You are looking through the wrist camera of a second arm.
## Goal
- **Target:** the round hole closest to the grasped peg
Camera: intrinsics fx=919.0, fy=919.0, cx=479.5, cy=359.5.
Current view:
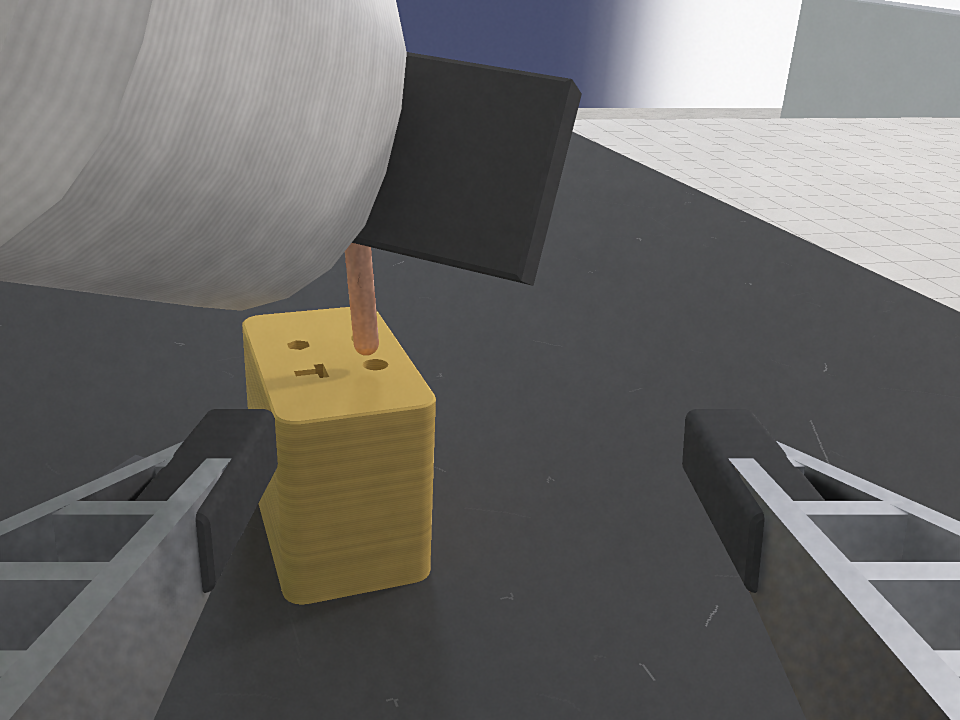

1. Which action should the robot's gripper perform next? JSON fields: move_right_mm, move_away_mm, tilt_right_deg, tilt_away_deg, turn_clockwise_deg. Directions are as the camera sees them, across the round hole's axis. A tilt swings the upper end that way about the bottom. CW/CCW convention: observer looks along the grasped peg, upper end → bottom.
{"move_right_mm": 1.7, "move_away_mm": 1.7, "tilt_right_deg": 5, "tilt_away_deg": -4, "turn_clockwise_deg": 0}
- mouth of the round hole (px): (375, 364)
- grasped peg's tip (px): (367, 354)
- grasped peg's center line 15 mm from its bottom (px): (361, 287)
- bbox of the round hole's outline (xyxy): [362, 359, 388, 370]
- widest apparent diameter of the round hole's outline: 26 px
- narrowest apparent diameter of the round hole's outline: 11 px
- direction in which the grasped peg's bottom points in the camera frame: [0.04, 0.93, 0.37]
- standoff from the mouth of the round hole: 3.2 mm
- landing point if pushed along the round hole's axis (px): (367, 368)
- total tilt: 6°
